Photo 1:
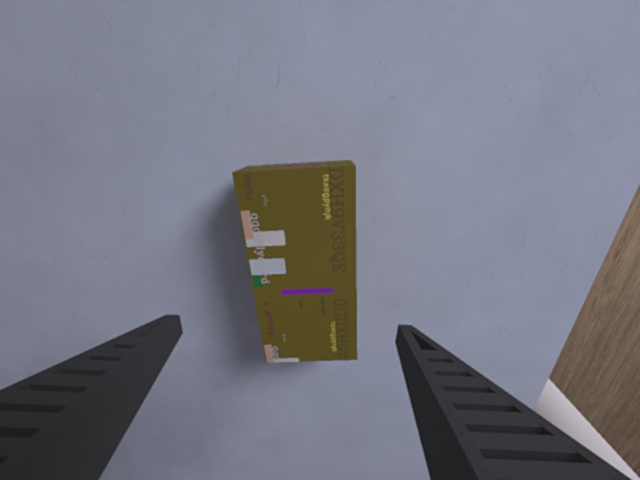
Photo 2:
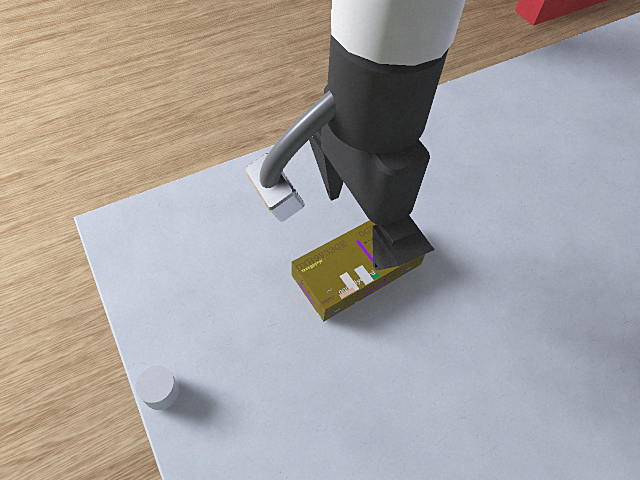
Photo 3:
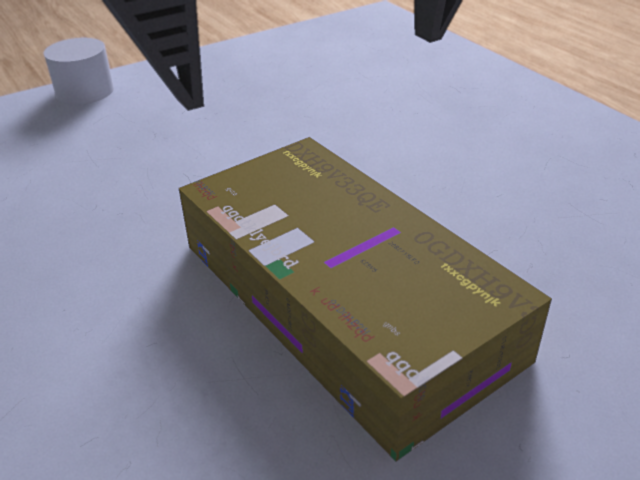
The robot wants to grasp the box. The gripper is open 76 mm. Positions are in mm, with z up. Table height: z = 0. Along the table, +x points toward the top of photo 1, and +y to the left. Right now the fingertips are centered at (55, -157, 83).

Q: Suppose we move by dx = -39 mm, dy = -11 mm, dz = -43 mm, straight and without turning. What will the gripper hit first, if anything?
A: Nothing

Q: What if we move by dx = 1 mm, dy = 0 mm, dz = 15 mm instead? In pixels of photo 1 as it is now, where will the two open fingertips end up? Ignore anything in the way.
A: (155, 353) and (409, 365)

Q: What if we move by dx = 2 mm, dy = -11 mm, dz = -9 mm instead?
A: (220, 304) and (419, 313)

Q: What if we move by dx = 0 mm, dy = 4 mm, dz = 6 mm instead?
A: (160, 335) and (389, 345)

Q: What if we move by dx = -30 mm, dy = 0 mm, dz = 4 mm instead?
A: (190, 395) and (390, 404)
